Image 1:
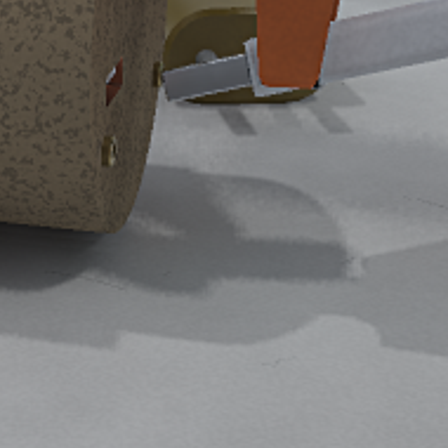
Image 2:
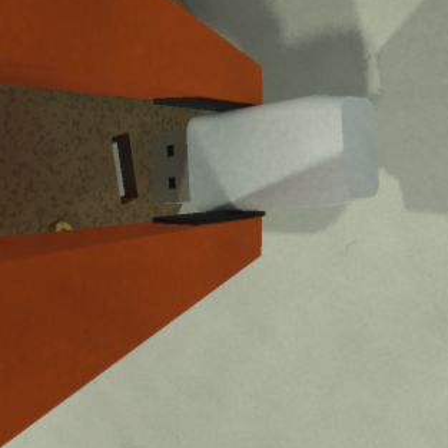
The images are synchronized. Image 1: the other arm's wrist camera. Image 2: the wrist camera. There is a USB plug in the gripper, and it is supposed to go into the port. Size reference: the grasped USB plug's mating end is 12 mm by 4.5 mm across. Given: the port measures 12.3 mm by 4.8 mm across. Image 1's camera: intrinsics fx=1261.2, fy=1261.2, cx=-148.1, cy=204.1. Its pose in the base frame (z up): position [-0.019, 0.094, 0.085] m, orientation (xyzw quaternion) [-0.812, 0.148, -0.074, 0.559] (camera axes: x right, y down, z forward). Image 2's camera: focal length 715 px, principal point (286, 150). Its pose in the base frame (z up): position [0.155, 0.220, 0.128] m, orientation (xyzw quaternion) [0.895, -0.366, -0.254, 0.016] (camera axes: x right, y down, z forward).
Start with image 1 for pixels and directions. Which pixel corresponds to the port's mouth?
(114, 82)
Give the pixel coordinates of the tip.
(167, 86)
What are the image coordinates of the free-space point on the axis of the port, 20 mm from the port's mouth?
(252, 90)
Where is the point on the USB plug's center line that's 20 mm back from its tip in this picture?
(307, 56)
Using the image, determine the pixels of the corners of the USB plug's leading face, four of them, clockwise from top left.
(161, 72), (167, 70), (172, 98), (167, 103)
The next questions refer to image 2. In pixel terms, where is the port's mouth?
(125, 168)
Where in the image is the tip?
(161, 169)
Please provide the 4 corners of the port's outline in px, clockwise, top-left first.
(111, 137), (128, 131), (138, 198), (121, 205)
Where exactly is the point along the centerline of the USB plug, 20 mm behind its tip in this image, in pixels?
(240, 160)
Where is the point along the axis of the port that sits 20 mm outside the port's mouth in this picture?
(220, 169)
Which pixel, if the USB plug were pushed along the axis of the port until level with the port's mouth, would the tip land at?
(125, 168)
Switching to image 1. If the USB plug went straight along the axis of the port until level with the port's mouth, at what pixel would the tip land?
(114, 82)
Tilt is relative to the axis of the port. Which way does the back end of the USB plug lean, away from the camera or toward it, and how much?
Away from the camera, 4 degrees.
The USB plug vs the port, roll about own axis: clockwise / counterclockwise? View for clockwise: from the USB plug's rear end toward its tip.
clockwise
